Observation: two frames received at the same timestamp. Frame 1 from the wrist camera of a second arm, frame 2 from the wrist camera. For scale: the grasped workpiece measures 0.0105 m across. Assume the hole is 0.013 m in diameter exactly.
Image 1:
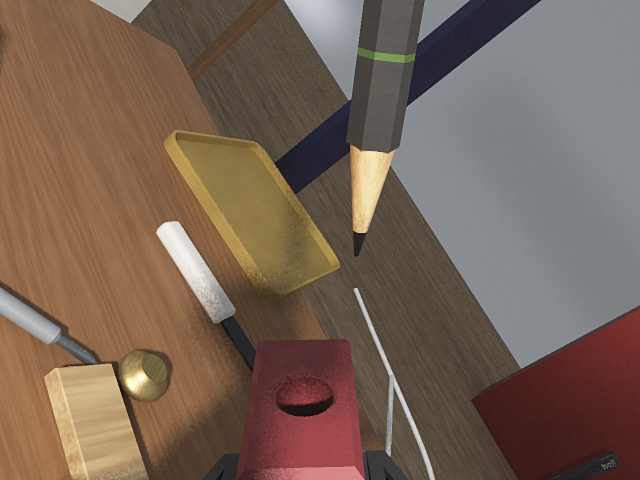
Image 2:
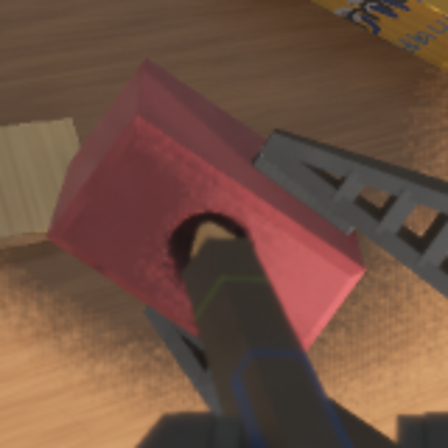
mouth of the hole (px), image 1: (304, 393)
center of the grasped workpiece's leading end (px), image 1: (356, 255)
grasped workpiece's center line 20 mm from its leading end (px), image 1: (369, 167)
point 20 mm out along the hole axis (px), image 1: (302, 316)
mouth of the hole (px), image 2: (208, 253)
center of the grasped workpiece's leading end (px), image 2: (204, 223)
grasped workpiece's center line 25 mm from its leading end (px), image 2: (225, 276)
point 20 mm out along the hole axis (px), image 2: (208, 302)
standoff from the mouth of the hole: 29 mm
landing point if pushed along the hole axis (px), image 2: (204, 161)
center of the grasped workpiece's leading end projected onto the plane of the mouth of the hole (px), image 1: (355, 366)
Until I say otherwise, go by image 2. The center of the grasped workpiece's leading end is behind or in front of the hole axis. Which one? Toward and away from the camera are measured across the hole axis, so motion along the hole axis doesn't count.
in front
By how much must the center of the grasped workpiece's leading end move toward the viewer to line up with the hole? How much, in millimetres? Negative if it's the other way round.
-15
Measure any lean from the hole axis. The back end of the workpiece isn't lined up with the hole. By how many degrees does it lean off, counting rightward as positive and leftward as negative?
+5.9°
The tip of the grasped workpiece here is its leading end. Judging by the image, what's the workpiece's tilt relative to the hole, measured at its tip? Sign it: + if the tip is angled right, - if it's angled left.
-5.9°
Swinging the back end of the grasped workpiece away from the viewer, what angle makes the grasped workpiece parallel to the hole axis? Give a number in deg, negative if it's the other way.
4.1
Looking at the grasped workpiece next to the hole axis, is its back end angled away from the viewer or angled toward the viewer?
toward
